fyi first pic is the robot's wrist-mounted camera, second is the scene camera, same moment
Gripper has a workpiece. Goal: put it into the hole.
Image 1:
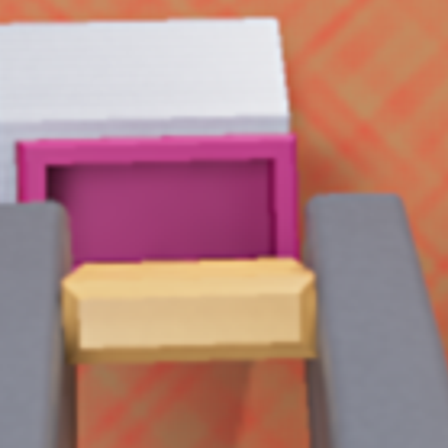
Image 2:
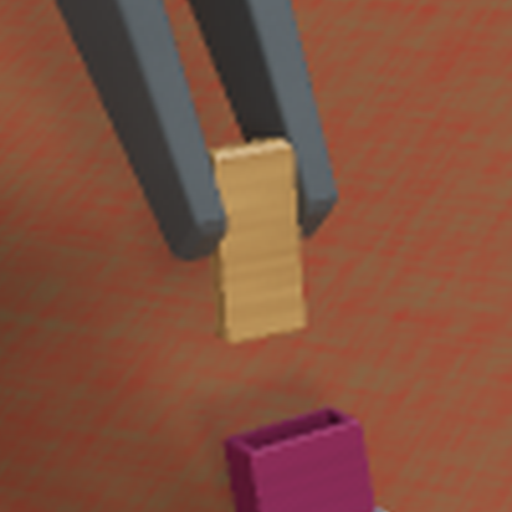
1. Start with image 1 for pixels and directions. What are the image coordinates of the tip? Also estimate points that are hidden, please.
(189, 295)
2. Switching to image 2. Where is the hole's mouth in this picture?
(291, 429)
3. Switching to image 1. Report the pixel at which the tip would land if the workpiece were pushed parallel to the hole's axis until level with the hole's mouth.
(170, 281)
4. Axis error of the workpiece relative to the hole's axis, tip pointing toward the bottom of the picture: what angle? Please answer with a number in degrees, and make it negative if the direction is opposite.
1.5
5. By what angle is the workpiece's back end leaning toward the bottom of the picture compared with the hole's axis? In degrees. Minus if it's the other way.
-1.5
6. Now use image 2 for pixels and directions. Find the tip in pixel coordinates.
(260, 336)
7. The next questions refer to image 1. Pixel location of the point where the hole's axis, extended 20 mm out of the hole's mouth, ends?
(186, 223)
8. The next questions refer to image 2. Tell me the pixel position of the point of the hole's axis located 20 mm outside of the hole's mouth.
(271, 314)
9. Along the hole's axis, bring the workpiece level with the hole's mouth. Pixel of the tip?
(275, 422)
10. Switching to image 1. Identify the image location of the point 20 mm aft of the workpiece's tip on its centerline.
(189, 309)
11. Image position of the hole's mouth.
(161, 212)
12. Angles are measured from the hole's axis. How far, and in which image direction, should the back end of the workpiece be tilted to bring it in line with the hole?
5.2° to the right
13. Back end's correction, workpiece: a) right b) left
a
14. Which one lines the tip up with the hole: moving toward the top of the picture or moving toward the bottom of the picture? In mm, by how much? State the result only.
5.1 mm up
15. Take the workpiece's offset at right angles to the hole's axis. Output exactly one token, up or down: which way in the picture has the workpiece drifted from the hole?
down
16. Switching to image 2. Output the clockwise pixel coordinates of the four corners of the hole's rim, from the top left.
(235, 437), (327, 409), (347, 420), (254, 448)
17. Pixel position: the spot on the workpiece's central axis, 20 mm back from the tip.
(252, 219)
